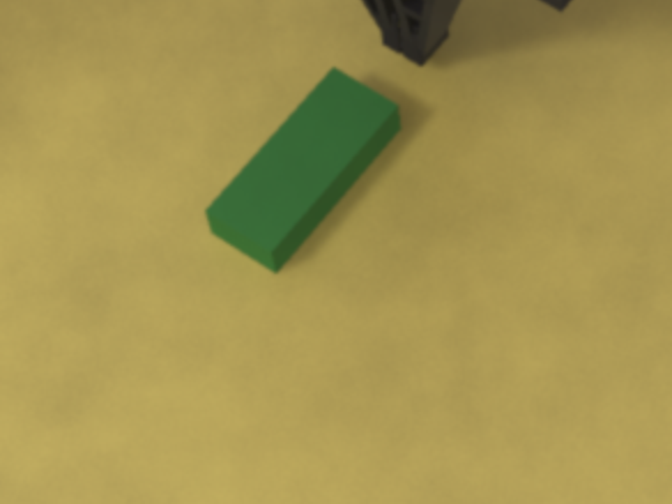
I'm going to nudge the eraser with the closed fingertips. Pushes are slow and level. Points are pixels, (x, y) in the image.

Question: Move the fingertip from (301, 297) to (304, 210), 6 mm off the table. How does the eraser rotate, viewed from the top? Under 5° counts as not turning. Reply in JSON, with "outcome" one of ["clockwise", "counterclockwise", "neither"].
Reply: {"outcome": "clockwise"}
